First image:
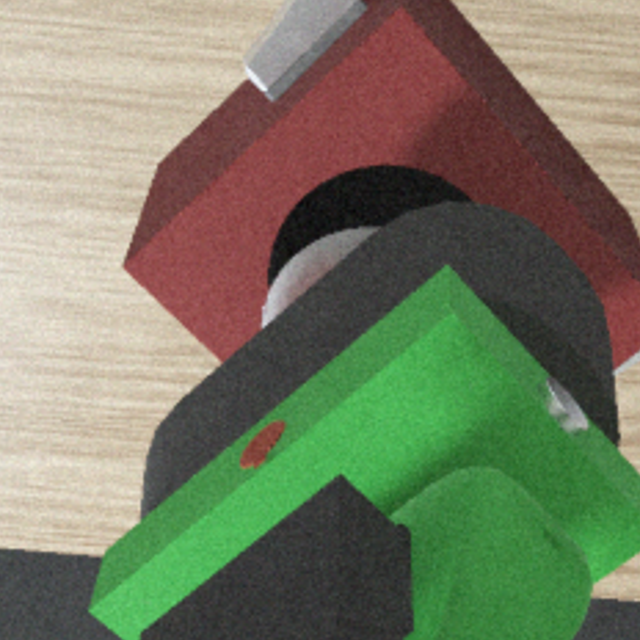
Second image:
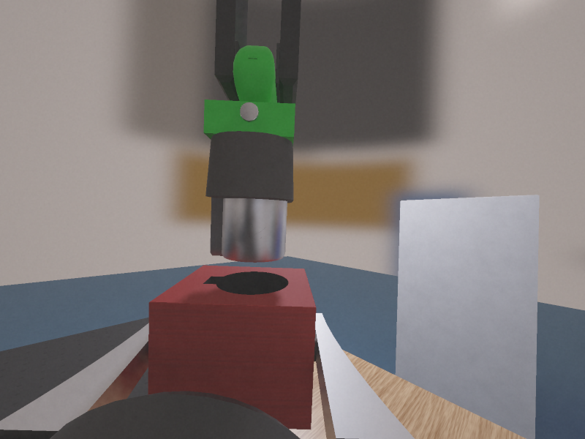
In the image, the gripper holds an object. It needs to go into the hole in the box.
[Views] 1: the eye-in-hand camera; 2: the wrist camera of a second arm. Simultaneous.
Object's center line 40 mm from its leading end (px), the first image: (371, 484)
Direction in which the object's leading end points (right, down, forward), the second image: [-0.04, 1.00, 0.04]
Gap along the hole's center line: 11.0 mm
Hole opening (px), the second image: (253, 281)
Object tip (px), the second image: (253, 255)
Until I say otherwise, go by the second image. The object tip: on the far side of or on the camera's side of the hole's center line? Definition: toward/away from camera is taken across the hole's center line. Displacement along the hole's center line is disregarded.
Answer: Far side
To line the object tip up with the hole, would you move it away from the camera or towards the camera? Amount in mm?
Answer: Towards, 2.8 mm
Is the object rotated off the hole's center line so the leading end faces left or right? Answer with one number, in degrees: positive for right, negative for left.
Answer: -0.2
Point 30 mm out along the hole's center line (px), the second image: (255, 213)
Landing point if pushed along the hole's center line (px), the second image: (253, 279)
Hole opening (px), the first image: (386, 280)
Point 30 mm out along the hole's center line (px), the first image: (388, 379)
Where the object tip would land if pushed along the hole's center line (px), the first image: (372, 295)
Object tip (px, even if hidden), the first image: (372, 329)
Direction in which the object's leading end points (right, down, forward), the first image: [-0.01, -0.55, 0.83]
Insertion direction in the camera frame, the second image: [-0.04, 1.00, 0.04]
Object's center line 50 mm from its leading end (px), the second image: (257, 144)
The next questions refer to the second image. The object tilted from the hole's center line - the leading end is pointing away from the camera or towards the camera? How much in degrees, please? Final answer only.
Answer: Towards, 0.1°
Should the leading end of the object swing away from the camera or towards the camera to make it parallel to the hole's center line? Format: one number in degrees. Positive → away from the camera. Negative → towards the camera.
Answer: 0.1
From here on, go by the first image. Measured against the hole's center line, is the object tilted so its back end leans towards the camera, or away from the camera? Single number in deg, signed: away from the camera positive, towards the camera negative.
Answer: -0.1
